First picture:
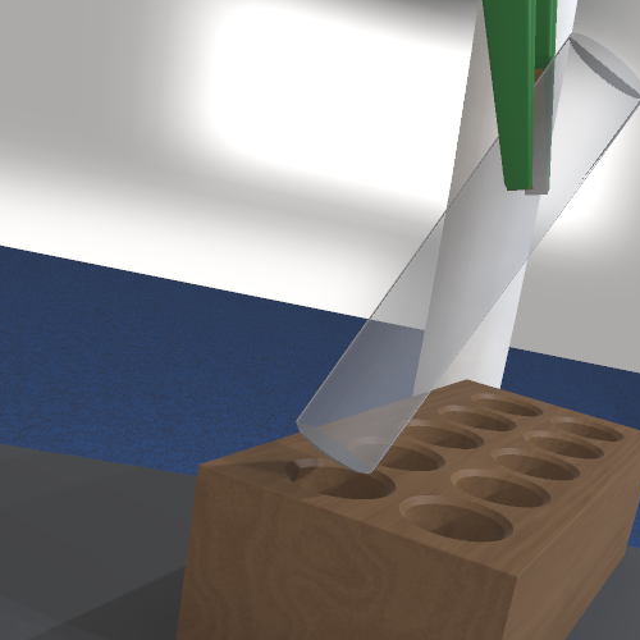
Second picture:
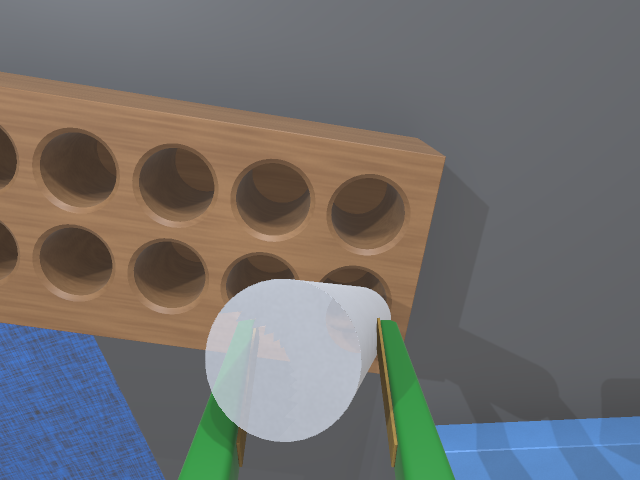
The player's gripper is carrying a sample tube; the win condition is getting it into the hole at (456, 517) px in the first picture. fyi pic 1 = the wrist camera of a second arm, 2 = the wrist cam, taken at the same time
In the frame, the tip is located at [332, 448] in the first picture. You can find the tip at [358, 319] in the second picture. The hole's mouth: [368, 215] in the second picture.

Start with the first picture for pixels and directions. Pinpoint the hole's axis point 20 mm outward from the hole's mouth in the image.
[471, 452]
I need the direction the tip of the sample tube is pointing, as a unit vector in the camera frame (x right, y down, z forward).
[-0.60, 0.79, 0.14]
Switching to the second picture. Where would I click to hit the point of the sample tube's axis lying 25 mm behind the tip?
[351, 322]
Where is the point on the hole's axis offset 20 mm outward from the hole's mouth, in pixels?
[373, 229]
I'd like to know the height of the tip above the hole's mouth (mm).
9.0
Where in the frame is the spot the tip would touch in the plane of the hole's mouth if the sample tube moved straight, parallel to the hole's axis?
[356, 310]
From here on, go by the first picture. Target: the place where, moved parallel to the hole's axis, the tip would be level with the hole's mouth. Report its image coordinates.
[327, 476]
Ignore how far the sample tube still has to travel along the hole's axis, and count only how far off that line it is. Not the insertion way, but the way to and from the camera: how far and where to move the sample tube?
13.7 mm closer to the camera
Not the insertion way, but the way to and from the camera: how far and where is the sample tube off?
13.7 mm too far from the camera
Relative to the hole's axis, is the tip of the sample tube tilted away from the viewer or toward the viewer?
Toward
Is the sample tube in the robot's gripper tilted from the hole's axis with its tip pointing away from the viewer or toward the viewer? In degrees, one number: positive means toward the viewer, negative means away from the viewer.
5
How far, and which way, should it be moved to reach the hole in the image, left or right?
39.4 mm right
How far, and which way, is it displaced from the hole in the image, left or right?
39.4 mm left
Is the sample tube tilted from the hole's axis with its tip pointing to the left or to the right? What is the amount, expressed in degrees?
24 deg left
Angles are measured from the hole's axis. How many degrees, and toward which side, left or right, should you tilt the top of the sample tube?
24 degrees, left
